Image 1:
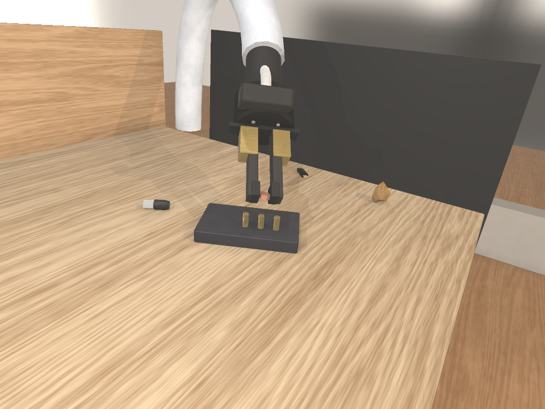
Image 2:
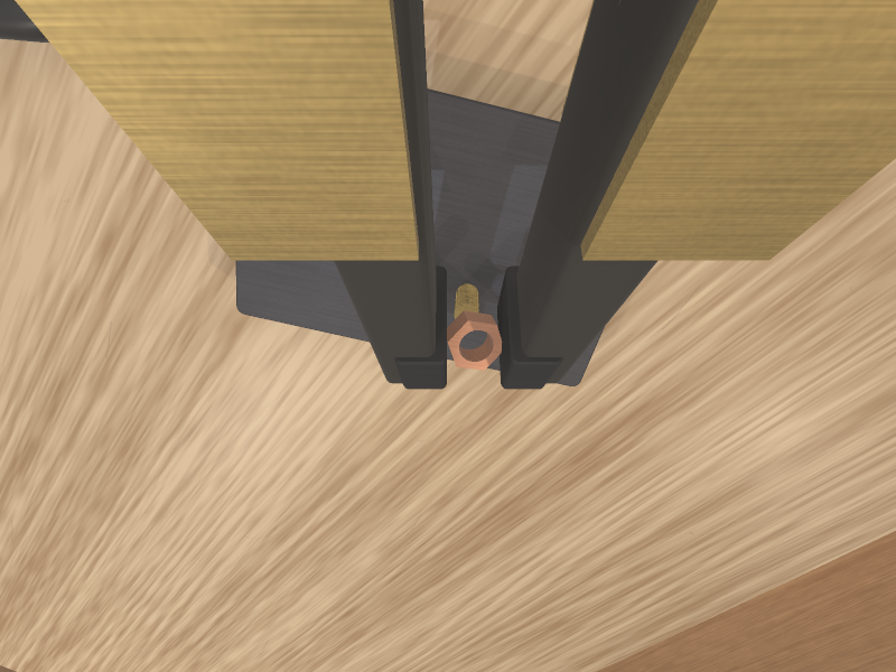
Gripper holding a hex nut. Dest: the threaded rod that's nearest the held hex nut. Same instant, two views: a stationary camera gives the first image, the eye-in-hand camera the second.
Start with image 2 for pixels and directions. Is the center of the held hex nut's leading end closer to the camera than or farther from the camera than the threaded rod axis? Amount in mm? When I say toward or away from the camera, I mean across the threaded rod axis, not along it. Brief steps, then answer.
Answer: Image 2: leading end at (471, 334), threaded rod at (466, 315)
Image 1: leading end at (263, 198), threaded rod at (261, 215)
Let g be the gap along the axis, d the offset away from image 2's camera, and s the offset to the right in image 2
s ≈ 1.6 mm
In image 2 it looks 4.9 mm out along the axis: 0.41 g + 0.91 d - 0.01 s = 4.9
In image 1 it looks 21.2 mm out along the axis: 0.89 g - 0.45 d + 0.06 s = 21.2
Solving: g = 21.5 mm, d = -4.3 mm
=> Closer, 4.3 mm
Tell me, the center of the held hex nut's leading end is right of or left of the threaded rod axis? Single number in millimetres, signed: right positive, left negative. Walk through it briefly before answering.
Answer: Leading end at (471, 334), threaded rod at (466, 315)
Gap along the axis ≈ 21.5 mm
Pushed straight on, it lands at (471, 302)
Its miss has a component of 5.1 px right
Scale that way ≈ 3.24 px/mm
Offset = 5.1 / 3.24 = 1.6 mm
=> 1.6
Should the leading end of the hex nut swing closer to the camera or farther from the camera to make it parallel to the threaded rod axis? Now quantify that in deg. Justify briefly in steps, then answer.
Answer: Leading end at (471, 334)
10 mm back along its center line: (479, 352)
If it were straight, that would be at (470, 353)
The difference has a component of 1.2 px closer to the camera
At about 3.62 px/mm, that's 1.2 / 3.62 = 0.3 mm
Its tail end leans asin(0.3 / 10) = 2° that way, so its leading end points farther from the camera
=> Closer, 2°
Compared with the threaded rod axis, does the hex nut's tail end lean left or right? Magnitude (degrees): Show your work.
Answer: Leading end at (471, 334)
10 mm back along its center line: (479, 352)
If it were straight, that would be at (470, 353)
The difference has a component of 8.4 px right
At about 4.16 px/mm, that's 8.4 / 4.16 = 2.0 mm
Its tail end leans asin(2.0 / 10) = 12° that way, so its leading end points left
=> Right, 12°
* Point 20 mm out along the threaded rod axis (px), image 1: (262, 200)
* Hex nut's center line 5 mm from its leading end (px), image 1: (264, 194)
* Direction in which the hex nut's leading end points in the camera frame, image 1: [-0.28, 0.89, 0.35]
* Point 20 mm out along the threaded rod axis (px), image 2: (464, 346)
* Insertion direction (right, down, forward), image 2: [0.06, -0.46, 0.89]
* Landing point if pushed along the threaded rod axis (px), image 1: (262, 213)
